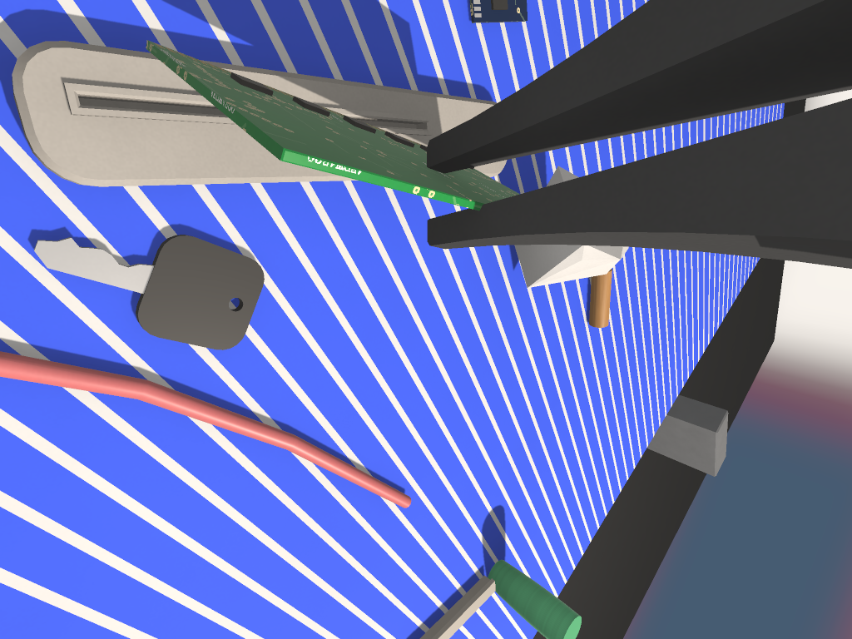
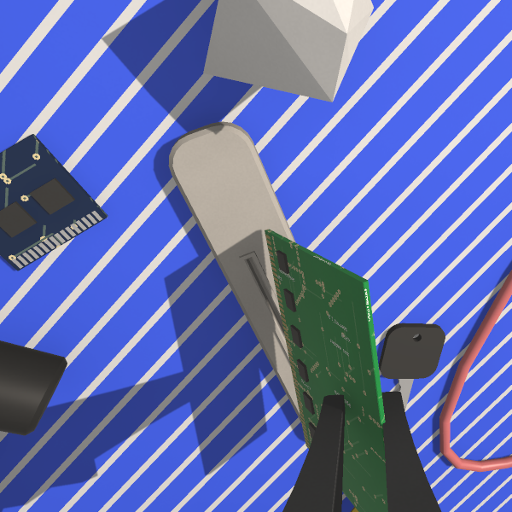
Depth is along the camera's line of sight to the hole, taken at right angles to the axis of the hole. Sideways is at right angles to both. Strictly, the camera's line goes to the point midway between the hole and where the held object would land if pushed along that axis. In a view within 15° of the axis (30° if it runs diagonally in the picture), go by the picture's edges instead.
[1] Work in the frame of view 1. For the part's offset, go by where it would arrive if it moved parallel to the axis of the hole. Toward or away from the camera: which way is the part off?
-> Away from the camera
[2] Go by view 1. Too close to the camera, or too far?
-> Too far.
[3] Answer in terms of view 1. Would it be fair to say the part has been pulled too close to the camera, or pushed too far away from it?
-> pushed
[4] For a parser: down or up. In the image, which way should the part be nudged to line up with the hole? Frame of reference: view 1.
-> up
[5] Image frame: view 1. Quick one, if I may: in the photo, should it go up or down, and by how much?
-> Up, 2.5 mm
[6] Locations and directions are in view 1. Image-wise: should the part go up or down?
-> Up
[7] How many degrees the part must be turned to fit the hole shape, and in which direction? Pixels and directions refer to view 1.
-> 13.0° counterclockwise
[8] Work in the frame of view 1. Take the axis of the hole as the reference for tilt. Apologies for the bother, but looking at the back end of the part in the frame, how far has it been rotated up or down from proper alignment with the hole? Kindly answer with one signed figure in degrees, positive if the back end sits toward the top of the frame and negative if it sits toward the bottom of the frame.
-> -21.6°
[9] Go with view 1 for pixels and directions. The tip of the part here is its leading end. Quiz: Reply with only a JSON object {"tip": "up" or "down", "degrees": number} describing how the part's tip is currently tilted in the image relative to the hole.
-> {"tip": "up", "degrees": 21.6}
